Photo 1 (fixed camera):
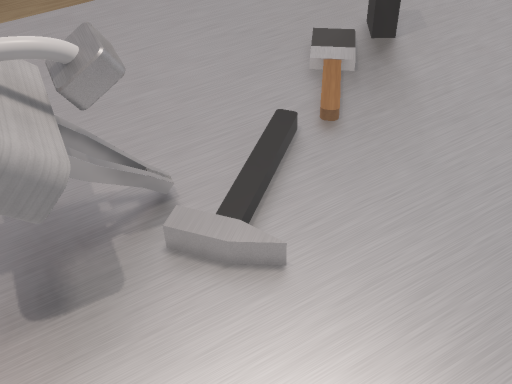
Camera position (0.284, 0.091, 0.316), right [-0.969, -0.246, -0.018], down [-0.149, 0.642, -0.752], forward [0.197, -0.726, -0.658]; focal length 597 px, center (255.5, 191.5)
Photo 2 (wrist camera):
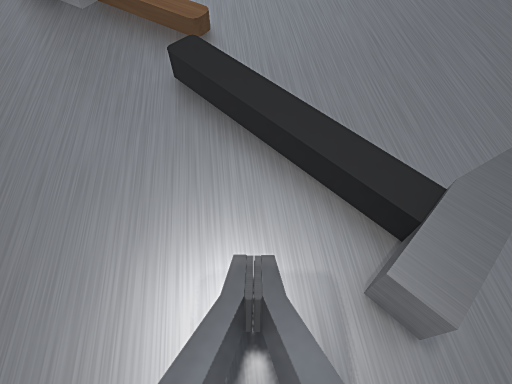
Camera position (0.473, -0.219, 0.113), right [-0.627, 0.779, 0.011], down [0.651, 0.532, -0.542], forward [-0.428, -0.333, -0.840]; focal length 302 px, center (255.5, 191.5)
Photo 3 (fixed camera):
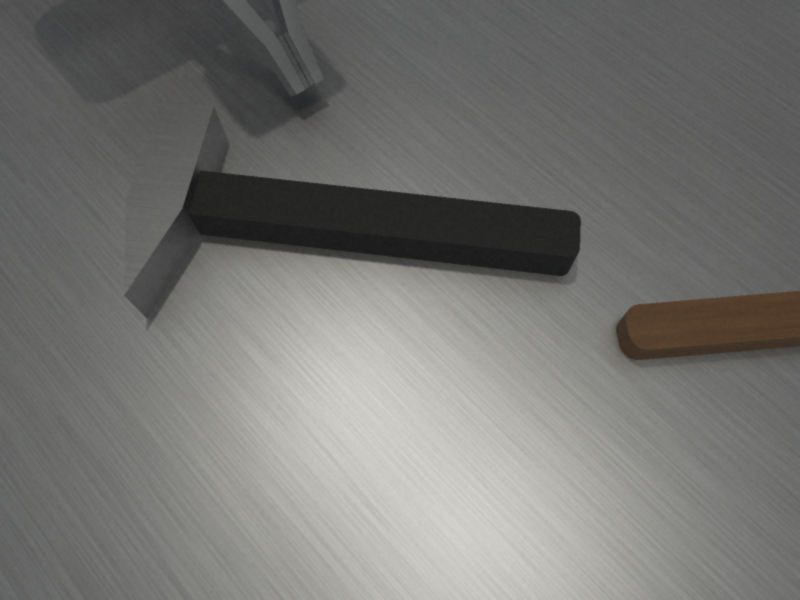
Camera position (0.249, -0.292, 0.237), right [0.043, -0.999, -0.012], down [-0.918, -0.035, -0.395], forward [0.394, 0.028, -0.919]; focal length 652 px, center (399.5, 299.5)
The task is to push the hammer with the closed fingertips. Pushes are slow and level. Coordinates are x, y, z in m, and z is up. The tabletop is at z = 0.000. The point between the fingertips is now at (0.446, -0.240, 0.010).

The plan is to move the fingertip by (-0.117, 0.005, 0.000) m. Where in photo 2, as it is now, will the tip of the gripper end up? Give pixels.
(406, 101)

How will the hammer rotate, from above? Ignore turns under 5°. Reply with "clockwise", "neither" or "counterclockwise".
clockwise
